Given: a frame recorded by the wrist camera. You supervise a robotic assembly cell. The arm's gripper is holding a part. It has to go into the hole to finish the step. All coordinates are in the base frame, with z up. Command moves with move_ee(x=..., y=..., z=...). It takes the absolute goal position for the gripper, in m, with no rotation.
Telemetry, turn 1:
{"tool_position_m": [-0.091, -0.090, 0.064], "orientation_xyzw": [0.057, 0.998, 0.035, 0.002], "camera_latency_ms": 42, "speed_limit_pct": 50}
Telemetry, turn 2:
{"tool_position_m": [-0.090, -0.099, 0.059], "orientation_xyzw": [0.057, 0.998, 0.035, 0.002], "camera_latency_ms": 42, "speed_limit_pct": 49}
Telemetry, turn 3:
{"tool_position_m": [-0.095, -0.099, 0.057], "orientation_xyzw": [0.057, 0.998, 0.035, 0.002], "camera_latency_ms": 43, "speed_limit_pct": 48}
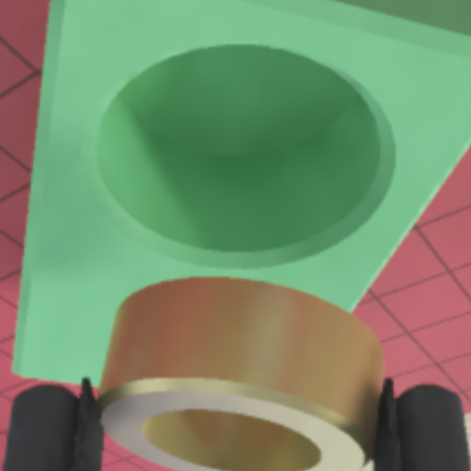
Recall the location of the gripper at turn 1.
[-0.091, -0.090, 0.064]
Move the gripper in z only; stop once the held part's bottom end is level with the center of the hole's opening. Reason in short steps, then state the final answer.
Now at [-0.095, -0.099, 0.057]
Move by [0.000, 0.000, -0.023]
x: -0.095 + 0.000 = -0.095
y: -0.099 + 0.000 = -0.099
z: 0.057 - 0.023 = 0.034
=> move_ee(x=-0.095, y=-0.099, z=0.034)
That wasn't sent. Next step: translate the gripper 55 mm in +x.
move_ee(x=-0.040, y=-0.099, z=0.057)
